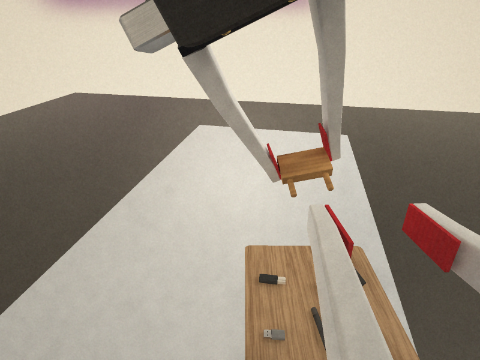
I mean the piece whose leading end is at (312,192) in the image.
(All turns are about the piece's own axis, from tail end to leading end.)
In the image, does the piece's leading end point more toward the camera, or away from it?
toward
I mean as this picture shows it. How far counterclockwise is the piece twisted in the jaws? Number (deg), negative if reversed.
-11.9
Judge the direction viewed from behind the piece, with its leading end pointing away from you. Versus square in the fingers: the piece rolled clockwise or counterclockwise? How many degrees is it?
counterclockwise, 11.9°
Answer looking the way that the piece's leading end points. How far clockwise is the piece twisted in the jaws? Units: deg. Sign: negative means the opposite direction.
-11.9
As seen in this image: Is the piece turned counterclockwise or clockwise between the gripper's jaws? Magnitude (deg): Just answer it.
clockwise, 11.9°
